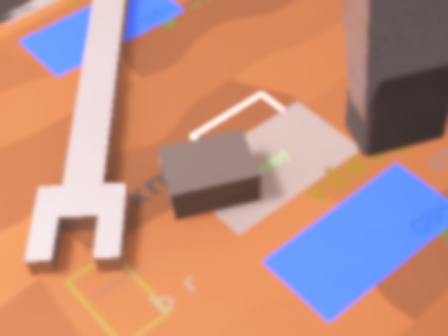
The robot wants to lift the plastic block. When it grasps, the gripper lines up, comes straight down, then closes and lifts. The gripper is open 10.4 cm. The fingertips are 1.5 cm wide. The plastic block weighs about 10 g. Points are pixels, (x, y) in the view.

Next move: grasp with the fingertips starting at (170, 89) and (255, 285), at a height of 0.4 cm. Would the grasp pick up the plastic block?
Yes.
